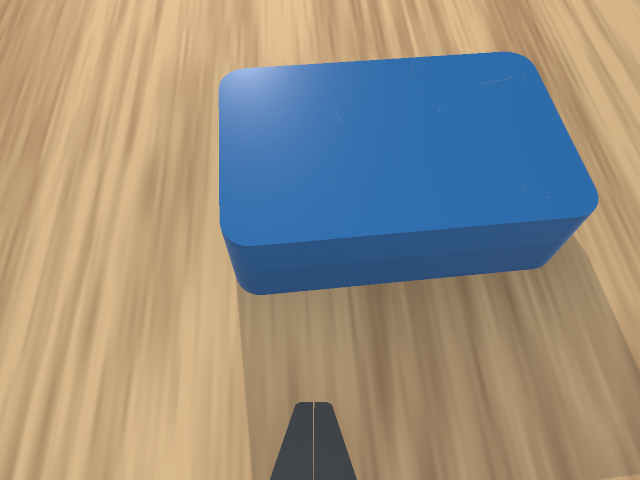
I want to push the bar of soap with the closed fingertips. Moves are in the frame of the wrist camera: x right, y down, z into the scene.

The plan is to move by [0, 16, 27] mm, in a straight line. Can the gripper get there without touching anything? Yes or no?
No
